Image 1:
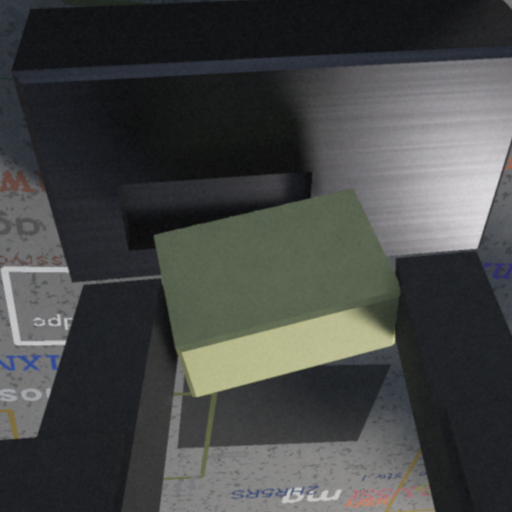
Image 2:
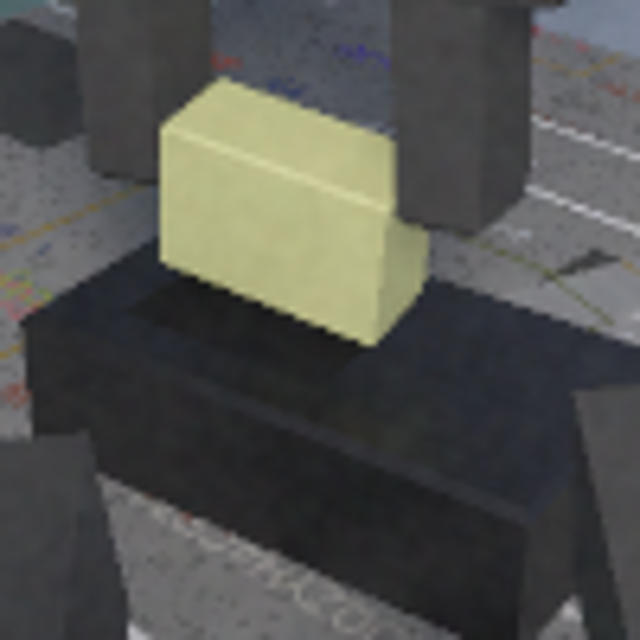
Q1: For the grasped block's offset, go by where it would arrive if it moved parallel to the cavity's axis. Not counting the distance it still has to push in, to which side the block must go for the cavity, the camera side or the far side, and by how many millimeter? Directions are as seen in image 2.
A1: To the far side, 3 mm.
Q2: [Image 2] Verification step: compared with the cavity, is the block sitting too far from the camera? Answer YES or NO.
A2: NO
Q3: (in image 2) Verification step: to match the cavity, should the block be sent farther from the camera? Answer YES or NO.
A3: YES
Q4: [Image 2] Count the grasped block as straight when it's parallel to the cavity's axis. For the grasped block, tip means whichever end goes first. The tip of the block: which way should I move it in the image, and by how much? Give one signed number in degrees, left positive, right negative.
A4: -2.4°
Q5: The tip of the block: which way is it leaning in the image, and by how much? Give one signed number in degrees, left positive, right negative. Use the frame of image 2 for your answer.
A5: 2.4°
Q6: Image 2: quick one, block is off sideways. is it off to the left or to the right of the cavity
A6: to the right
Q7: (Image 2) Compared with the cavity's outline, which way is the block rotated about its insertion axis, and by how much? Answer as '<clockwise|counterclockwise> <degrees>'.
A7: counterclockwise 5.7
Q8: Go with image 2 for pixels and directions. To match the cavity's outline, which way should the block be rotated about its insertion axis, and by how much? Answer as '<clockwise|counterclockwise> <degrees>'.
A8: clockwise 5.7
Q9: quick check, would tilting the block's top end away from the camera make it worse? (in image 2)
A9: no
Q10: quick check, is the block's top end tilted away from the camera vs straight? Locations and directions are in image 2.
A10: no
